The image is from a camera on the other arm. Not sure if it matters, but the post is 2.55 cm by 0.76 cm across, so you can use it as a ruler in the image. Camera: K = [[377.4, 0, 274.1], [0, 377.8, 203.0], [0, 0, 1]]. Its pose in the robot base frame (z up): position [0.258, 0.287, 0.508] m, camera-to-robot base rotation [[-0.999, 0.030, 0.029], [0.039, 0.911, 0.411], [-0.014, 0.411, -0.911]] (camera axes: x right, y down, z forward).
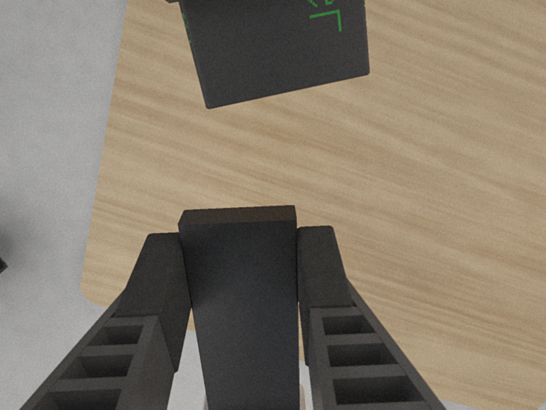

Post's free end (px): (238, 214)
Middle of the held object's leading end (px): (284, 88)
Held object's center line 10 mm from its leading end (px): (274, 31)
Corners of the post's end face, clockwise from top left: (183, 209), (294, 204), (297, 219), (176, 225)
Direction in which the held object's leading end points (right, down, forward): [0.18, 0.89, 0.42]
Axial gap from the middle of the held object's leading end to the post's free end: 26.5 mm
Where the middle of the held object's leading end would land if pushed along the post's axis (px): (287, 212)

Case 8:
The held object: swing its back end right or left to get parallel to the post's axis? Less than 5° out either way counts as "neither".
Right

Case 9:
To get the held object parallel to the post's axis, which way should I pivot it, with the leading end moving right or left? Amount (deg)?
Left, 8.3°

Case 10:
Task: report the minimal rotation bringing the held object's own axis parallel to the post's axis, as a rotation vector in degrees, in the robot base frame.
[1, 0, -8]

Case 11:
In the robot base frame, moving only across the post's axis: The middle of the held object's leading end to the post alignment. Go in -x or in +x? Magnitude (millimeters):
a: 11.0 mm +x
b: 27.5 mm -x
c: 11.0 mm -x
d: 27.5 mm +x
a

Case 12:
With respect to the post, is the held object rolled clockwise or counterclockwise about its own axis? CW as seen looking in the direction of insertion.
Counterclockwise

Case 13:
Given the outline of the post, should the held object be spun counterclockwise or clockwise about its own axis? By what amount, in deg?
Clockwise, 7.0°

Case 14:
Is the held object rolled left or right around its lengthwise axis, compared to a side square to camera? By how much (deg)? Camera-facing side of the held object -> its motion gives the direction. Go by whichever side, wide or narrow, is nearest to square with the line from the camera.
Right, 8.1°

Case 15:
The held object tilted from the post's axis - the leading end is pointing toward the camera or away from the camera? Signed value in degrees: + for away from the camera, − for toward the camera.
0.0

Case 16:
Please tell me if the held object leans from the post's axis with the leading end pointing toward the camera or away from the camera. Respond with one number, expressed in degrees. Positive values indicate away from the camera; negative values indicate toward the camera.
0.0

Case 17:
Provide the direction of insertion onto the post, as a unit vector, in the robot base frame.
[0.00, 1.00, -0.01]
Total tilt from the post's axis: 8.3°
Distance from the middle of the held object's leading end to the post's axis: 11.0 mm
